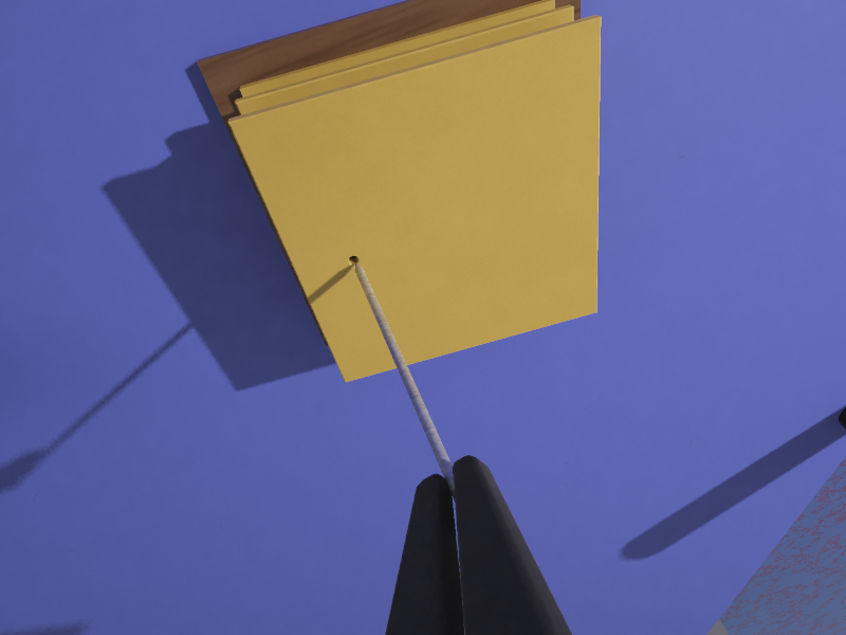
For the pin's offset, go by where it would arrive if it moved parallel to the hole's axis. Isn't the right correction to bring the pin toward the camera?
Yes
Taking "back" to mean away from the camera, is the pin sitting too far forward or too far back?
too far back
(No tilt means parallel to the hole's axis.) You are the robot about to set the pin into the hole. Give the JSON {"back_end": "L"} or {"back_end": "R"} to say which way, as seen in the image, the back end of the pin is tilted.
{"back_end": "R"}
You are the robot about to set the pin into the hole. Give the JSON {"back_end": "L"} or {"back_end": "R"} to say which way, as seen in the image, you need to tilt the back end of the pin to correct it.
{"back_end": "L"}
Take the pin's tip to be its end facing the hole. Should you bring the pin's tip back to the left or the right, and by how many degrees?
The right, 9.6°
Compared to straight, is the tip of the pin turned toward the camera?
Yes
